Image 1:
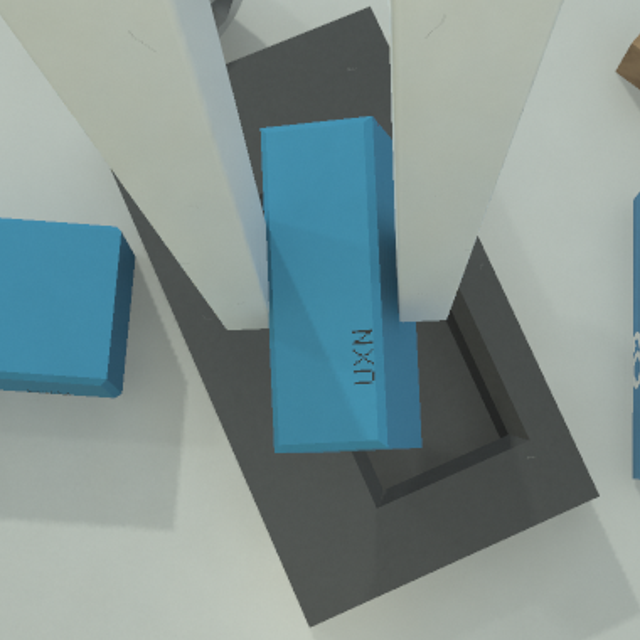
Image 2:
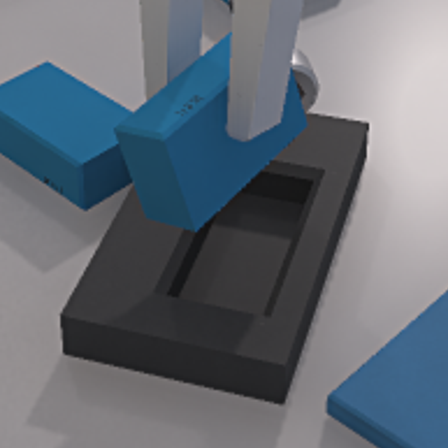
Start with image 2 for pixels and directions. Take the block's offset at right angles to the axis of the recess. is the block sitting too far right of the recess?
no
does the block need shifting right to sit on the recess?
yes
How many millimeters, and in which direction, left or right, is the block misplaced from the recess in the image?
2.7 mm, left
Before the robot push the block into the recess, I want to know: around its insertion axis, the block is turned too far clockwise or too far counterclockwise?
Too far clockwise
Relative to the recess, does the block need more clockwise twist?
No.
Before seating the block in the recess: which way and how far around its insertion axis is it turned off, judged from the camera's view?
clockwise 22°
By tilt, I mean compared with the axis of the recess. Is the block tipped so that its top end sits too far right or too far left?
left
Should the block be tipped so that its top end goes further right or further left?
right
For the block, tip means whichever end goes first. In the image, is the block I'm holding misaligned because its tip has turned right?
Yes
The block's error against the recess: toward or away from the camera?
Away
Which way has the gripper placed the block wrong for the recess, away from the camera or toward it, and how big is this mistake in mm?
Away from the camera, 0.9 mm.
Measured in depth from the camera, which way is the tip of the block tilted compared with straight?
Toward the camera
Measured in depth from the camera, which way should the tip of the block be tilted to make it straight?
Away from the camera
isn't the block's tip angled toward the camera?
yes
